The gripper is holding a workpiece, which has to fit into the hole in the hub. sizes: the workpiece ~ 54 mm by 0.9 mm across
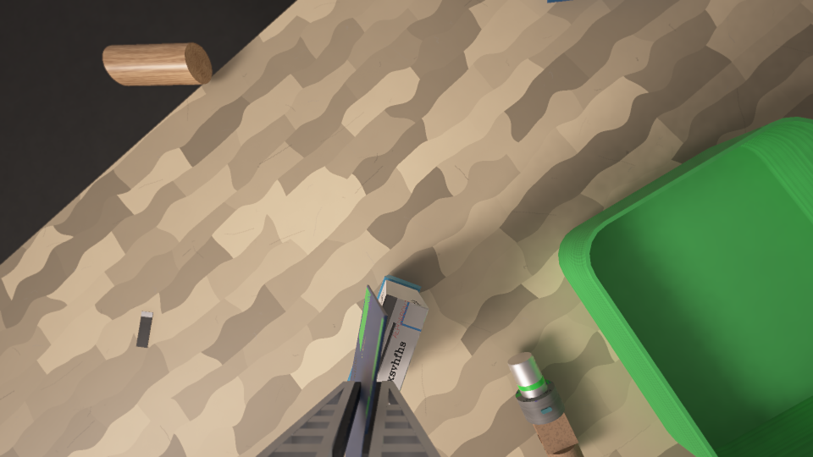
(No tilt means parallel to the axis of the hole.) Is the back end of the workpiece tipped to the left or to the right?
right
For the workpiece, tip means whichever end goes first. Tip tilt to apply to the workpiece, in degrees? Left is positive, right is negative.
-5°
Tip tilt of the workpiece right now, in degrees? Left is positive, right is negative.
+5°
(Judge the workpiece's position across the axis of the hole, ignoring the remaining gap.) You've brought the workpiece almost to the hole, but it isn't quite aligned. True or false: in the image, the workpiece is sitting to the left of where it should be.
True
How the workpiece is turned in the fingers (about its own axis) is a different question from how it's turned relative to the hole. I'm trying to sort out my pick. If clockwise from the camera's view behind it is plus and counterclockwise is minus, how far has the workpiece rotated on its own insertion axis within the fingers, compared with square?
10°
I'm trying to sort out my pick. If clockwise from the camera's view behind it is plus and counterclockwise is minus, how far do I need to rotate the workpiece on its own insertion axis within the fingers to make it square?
-10°
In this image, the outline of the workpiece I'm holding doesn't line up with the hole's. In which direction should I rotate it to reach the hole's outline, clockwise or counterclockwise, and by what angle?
Clockwise, 10°.
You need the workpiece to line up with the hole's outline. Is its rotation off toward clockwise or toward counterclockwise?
It's off toward counterclockwise.
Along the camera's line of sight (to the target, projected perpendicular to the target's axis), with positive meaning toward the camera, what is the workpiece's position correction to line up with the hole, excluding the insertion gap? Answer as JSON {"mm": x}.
{"mm": -17}
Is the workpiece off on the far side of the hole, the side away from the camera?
No
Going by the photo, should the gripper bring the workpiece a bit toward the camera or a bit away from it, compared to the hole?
A bit away from the camera, 17 mm.
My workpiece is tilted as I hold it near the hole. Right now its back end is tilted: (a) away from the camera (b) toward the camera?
b
